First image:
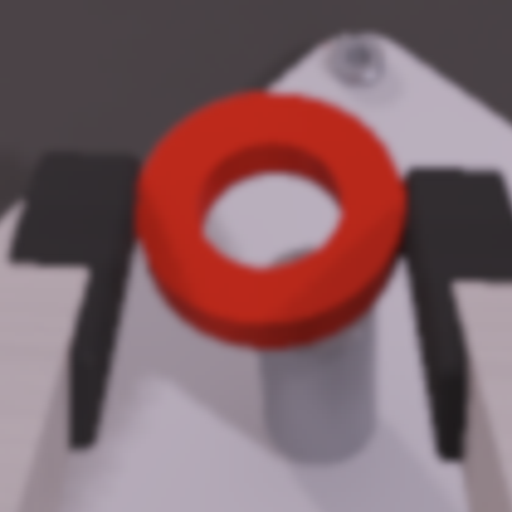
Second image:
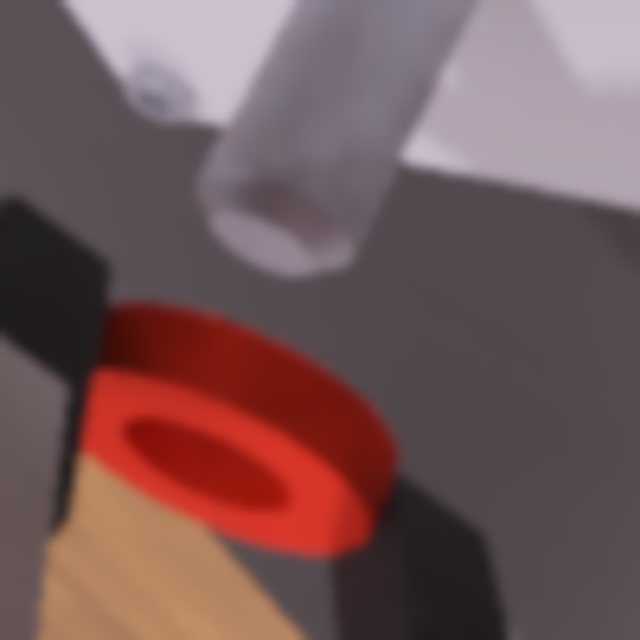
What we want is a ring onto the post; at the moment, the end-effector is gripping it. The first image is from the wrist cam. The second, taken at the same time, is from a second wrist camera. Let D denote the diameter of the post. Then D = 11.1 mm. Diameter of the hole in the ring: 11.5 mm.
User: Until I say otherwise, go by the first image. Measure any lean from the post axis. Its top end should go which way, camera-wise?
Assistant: Away from the camera.

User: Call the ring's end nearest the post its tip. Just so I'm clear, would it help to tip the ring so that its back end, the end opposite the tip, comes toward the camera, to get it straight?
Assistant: No

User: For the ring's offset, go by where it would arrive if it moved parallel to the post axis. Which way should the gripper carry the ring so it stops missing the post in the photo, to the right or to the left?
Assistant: It should carry it to the right.

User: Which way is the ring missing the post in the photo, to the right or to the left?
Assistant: It's missing it to the left.
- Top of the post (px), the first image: [313, 287]
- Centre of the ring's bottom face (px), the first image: [273, 235]
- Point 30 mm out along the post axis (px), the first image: [300, 76]
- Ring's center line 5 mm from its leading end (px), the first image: [269, 204]
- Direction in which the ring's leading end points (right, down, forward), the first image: [0.06, 0.60, 0.79]
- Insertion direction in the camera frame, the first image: [0.04, 0.64, 0.77]
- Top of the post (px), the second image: [261, 244]
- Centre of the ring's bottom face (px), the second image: [239, 395]
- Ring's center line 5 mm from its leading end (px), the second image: [207, 463]
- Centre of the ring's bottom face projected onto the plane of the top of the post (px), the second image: [305, 265]
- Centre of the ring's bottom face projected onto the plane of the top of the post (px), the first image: [279, 296]

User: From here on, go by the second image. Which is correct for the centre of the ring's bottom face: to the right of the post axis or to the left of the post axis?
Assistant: Right

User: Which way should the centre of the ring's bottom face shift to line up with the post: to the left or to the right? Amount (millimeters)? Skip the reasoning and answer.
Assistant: 3.1 mm left
